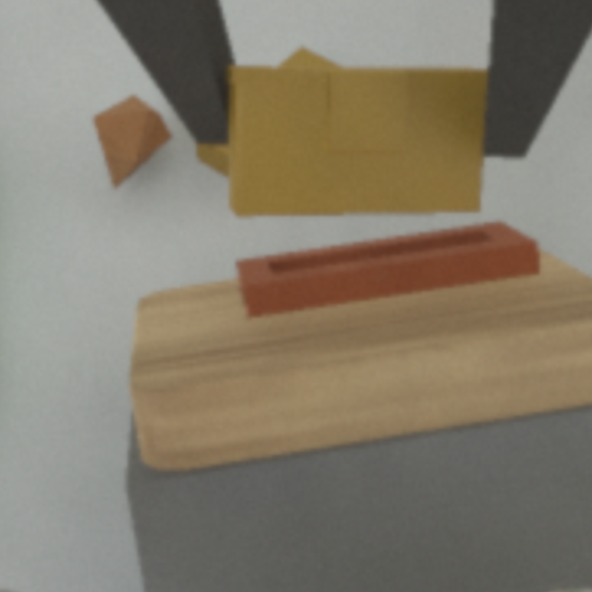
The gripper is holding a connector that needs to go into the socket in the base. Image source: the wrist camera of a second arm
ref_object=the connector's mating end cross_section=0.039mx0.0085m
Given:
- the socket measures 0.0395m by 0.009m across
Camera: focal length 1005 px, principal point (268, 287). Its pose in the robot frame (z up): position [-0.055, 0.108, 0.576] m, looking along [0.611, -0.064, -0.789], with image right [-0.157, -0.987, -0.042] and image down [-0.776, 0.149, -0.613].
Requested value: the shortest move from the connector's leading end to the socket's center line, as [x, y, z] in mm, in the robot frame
[13.4, -6.6, -10.3]

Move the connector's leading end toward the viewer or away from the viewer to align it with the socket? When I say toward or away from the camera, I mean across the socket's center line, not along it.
away

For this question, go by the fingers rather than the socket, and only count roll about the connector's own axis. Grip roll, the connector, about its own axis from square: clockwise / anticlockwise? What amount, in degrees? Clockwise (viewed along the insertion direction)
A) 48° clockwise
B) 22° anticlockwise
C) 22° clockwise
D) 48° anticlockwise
B

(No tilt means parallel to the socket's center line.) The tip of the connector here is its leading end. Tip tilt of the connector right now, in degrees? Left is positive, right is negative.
+8°

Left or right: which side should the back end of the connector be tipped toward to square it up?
Left

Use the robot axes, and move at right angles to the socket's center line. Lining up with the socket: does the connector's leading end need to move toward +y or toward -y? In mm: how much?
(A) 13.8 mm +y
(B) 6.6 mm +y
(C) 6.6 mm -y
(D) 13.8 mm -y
C

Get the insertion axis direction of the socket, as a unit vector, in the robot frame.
[-0.61, 0.00, -0.79]

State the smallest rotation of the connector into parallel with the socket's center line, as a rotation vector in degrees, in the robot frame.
[-7, 1, 5]

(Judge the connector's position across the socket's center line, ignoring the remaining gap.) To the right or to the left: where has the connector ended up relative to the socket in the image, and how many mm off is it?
To the left, 3.5 mm

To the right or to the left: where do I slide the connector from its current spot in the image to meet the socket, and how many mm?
To the right, 3.5 mm

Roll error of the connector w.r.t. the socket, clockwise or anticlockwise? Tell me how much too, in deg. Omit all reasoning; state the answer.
4° anticlockwise
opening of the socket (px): (379, 251)
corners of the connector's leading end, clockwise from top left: (227, 206), (462, 203), (481, 212), (235, 217)
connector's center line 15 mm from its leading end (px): (357, 113)
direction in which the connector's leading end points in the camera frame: [-0.02, 0.97, 0.26]
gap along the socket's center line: 11.4 mm
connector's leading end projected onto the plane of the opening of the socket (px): (361, 279)
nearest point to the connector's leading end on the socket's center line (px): (373, 188)
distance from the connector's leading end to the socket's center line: 18.2 mm
